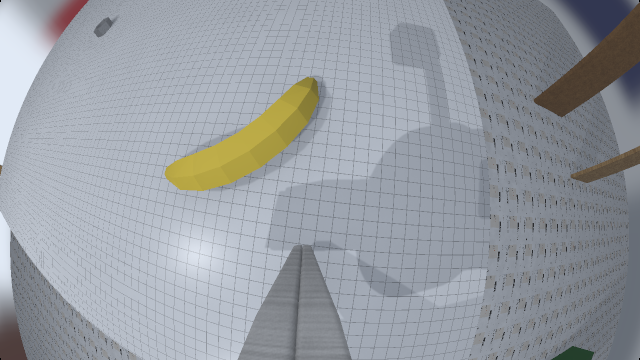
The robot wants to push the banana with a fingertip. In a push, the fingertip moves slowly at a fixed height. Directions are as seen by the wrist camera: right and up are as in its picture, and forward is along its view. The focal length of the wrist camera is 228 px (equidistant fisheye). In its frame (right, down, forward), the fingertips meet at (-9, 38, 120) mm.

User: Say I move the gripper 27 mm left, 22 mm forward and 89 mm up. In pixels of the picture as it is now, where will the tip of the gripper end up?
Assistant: (265, 102)

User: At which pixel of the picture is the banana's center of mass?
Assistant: (245, 142)

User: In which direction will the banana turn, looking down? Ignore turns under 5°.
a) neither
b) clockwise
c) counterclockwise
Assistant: c
